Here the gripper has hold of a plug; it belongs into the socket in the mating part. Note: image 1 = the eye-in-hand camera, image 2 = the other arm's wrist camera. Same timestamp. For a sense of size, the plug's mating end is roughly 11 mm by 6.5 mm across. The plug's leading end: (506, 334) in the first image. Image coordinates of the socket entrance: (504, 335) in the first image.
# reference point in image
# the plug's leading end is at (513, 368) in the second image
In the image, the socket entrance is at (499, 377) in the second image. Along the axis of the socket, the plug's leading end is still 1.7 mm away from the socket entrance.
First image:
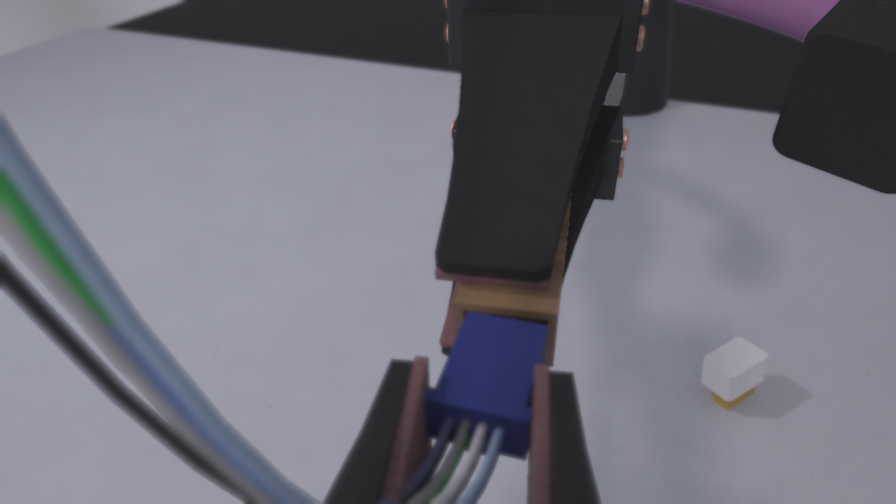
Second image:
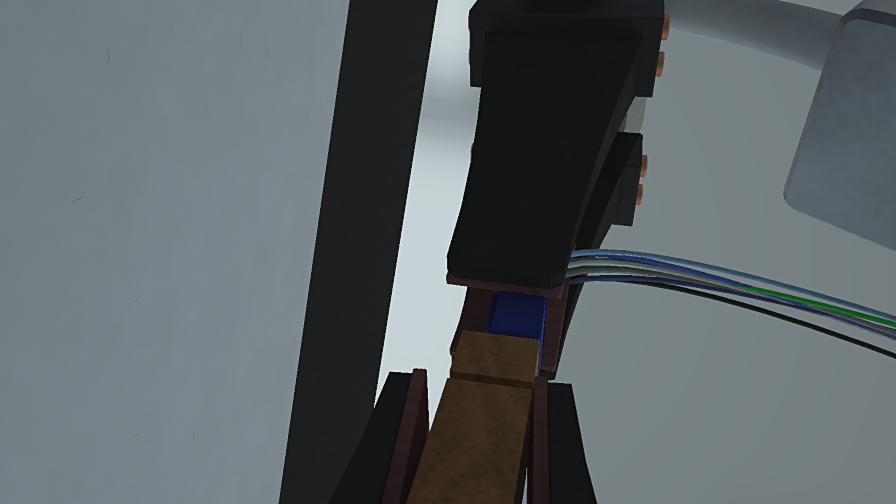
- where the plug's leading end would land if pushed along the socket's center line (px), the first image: (508, 326)
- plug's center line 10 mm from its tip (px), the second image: (520, 327)
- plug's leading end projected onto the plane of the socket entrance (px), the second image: (512, 376)

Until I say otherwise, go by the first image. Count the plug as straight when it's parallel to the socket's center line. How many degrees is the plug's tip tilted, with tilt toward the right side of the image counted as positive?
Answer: 5°

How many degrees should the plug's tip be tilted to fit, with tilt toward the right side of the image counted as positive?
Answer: -5°
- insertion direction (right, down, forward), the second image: [-0.23, 0.51, -0.83]
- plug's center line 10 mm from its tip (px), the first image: (488, 387)
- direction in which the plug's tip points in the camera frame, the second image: [-0.19, 0.43, -0.88]

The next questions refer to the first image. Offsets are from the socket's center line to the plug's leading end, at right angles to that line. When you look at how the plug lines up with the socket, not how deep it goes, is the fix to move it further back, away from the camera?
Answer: Yes

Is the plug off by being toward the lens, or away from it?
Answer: Toward the lens, 2 mm.
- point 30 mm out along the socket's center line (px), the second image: (526, 258)
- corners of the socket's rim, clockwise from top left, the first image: (463, 310), (548, 320), (544, 359), (463, 349)

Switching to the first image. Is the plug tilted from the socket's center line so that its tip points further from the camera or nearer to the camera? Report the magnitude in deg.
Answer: 3 deg nearer

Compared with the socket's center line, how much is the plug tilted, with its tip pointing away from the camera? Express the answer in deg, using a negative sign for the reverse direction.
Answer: -3

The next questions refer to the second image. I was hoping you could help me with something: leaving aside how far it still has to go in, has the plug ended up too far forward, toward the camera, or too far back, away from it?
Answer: forward

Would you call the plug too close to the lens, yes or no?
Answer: Yes
